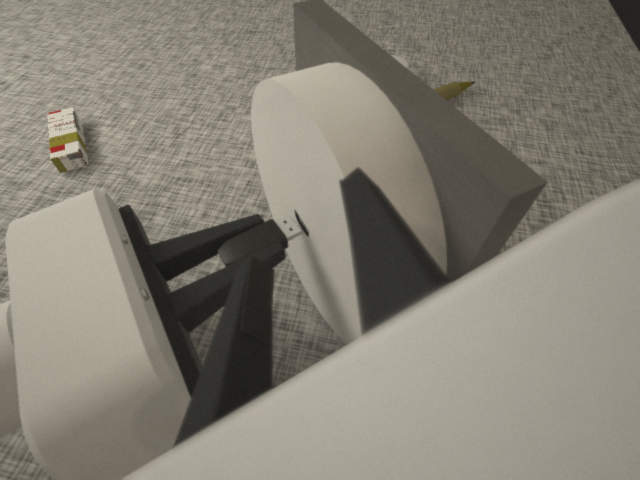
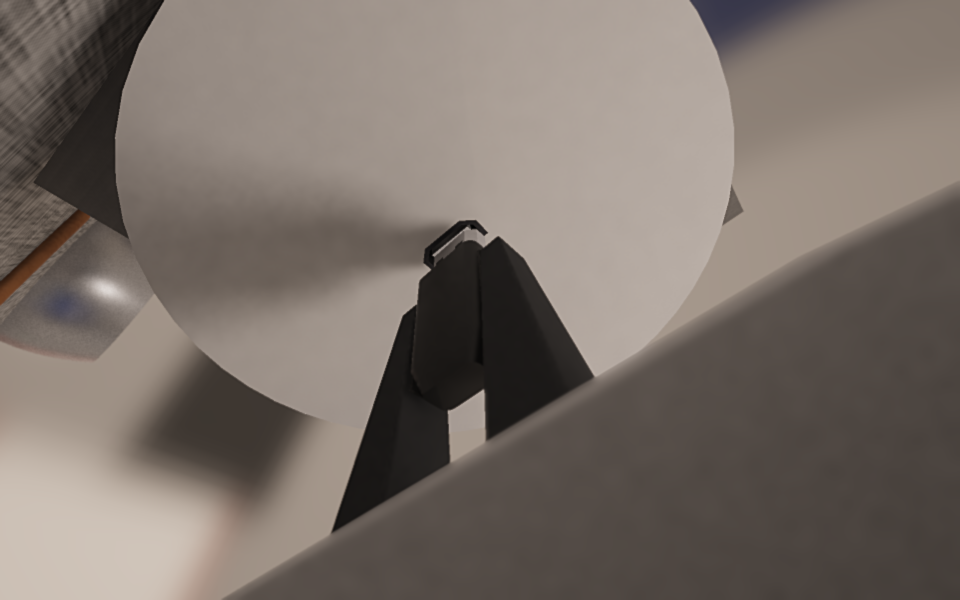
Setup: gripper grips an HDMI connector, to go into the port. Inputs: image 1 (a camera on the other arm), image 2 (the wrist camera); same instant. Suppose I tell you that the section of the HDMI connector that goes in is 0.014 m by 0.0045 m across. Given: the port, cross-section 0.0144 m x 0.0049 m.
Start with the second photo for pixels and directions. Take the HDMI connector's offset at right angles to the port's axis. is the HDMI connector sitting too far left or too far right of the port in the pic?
too far right

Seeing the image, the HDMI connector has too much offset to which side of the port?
The right

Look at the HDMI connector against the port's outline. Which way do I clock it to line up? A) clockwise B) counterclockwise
A

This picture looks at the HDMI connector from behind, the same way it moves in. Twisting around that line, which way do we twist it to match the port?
Clockwise.

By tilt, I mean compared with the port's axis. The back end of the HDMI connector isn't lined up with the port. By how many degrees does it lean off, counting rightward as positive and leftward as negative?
-5°

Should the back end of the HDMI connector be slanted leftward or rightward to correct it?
It should be slanted rightward.
